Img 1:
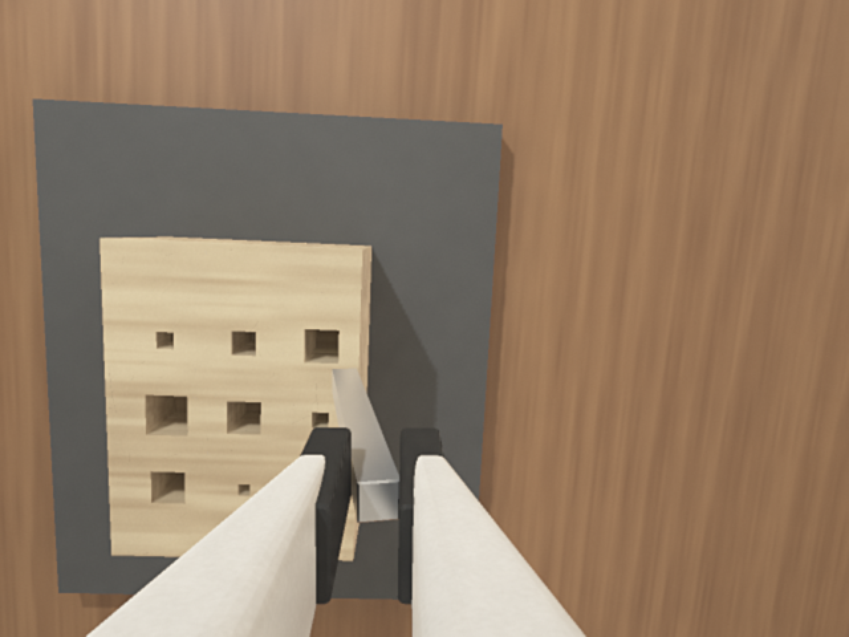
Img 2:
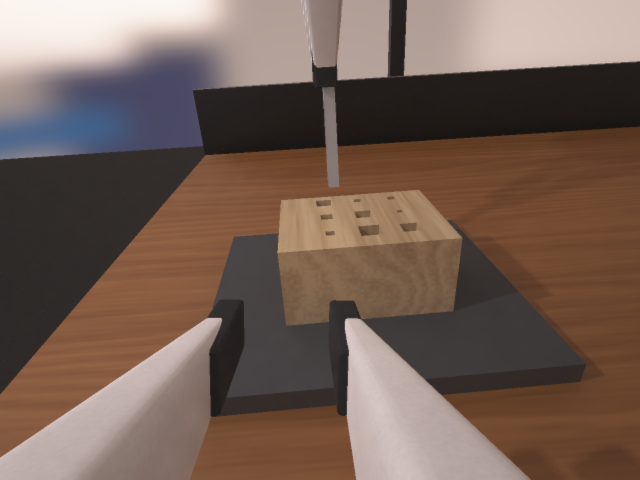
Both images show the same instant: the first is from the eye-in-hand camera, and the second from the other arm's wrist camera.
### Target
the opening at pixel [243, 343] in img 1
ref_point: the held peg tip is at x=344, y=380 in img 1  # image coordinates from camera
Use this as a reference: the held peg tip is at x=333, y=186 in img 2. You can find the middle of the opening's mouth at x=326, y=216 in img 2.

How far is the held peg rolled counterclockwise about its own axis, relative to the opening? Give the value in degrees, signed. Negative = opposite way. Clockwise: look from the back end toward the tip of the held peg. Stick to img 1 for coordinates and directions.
1

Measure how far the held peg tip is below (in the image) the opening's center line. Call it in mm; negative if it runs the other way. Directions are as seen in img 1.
10.3

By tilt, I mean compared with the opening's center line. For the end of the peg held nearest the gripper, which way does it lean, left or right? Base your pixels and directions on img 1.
right

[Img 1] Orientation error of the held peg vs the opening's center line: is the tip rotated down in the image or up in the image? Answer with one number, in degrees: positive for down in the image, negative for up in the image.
-1

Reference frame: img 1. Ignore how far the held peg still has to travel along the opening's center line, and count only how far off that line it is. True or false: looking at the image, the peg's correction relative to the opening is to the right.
False

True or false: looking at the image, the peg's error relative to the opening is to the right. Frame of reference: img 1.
True
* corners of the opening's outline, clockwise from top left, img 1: x=231, y=330, x=256, y=331, x=256, y=356, x=231, y=355
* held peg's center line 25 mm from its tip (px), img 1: x=351, y=403
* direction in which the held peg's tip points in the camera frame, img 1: [-0.21, -0.16, 0.97]
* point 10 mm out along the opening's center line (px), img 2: x=326, y=203
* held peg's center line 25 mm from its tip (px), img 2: x=331, y=153
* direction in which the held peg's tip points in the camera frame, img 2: [0.06, 0.96, 0.27]
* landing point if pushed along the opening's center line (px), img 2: x=334, y=198
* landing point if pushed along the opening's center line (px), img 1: x=347, y=372
